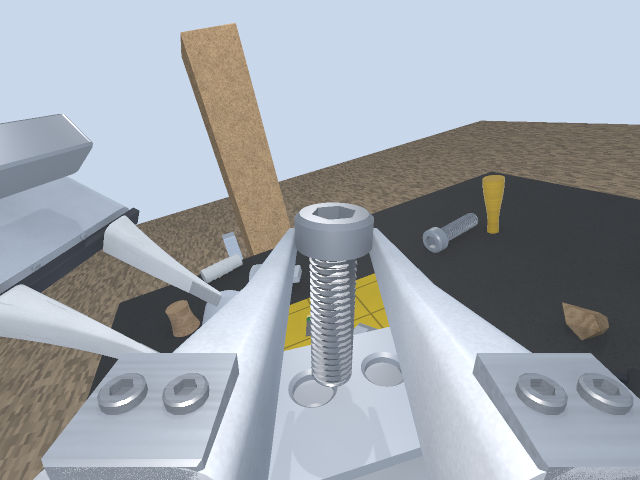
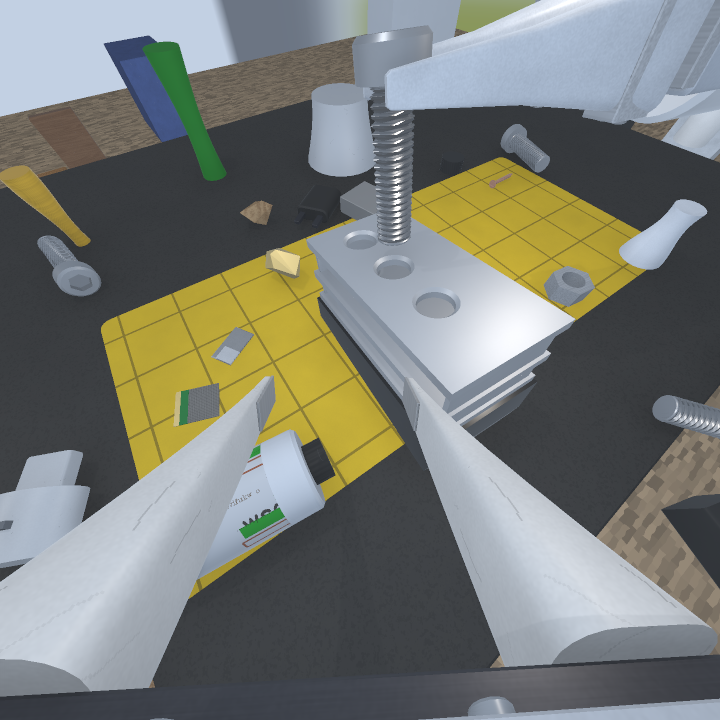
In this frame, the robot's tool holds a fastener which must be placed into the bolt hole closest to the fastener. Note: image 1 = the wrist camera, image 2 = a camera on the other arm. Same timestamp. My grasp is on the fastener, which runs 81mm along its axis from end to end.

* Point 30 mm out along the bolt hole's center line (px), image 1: [308, 339]
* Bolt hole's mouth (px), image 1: [312, 386]
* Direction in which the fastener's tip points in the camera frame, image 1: [0.00, 0.92, 0.39]
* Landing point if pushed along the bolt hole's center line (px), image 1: [332, 391]
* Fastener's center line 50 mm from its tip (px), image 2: [392, 132]
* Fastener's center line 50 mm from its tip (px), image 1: [333, 281]

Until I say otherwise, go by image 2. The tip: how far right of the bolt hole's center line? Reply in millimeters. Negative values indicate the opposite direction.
0
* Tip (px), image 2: [394, 238]

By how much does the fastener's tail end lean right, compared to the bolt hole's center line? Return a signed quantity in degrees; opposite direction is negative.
-1.2
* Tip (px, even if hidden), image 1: [331, 372]
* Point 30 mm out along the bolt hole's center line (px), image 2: [394, 217]
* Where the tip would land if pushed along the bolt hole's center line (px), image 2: [393, 256]

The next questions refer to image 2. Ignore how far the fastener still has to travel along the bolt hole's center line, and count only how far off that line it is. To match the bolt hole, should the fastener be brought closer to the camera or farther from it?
Closer

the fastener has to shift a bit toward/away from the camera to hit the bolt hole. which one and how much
toward, 10 mm

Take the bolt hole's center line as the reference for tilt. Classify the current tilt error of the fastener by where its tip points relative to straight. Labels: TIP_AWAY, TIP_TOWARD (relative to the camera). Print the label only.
TIP_TOWARD
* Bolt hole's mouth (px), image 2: [393, 266]
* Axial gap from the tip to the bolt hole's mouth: 12 mm

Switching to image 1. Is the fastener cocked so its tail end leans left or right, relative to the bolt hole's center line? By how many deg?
Right, 3.2 degrees
